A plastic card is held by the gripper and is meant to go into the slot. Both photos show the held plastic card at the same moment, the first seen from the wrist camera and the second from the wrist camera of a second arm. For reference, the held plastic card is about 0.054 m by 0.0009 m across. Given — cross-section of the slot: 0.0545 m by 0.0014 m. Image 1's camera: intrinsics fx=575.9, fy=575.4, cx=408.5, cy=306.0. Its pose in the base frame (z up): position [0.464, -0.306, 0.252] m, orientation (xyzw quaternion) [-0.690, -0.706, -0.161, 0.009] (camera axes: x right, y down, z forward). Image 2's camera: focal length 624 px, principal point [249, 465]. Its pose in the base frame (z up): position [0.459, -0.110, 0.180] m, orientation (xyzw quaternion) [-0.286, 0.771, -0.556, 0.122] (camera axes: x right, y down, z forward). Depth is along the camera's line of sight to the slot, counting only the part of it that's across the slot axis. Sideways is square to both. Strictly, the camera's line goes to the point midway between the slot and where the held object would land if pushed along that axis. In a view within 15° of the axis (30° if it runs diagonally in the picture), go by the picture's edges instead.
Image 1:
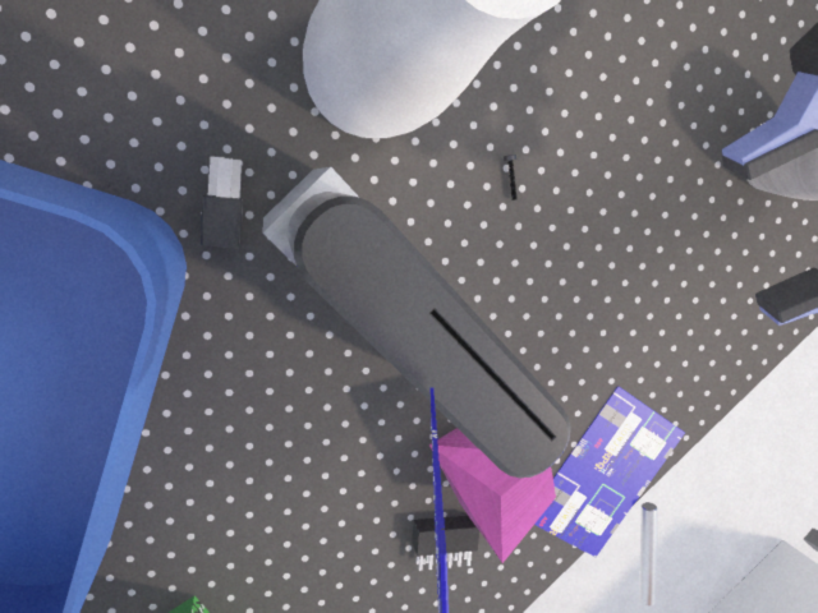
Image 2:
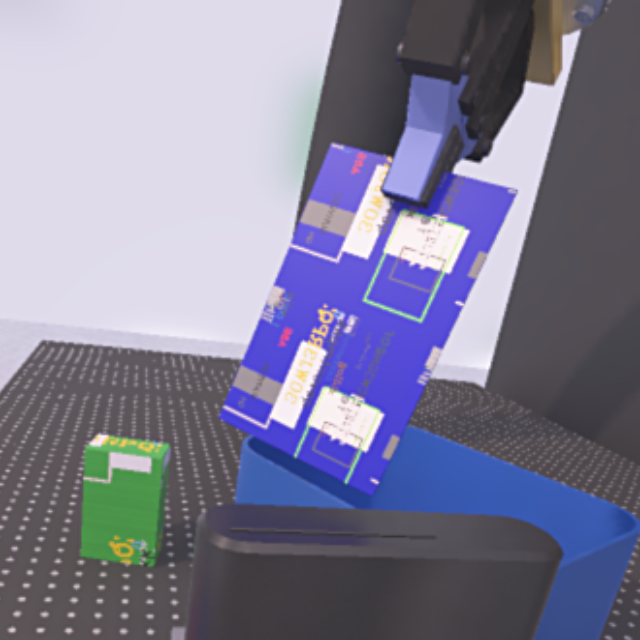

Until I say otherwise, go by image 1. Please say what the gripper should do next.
Tilt the plastic card's tail end 7.0° right and 15.9° away from the camera, pivoting on its leading end. Roll it 41.5° counterclockwise, as seen from its tail end. Shift the plastic card 31 mm right and 9 mm toward the camera. Then slide it straight in.
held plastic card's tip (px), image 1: [435, 488]
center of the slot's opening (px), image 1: [496, 378]
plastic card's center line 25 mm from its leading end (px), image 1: [437, 533]
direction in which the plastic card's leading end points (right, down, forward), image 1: [0.03, -0.07, 1.00]
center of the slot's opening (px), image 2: [336, 533]
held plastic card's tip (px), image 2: [291, 455]
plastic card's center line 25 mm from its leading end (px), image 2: [326, 376]
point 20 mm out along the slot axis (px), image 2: [351, 460]
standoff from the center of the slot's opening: 9 mm
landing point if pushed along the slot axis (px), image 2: [286, 482]
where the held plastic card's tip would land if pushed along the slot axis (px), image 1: [426, 472]
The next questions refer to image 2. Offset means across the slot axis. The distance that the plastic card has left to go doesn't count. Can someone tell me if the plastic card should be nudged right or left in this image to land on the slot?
It should be nudged right.
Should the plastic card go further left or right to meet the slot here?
right
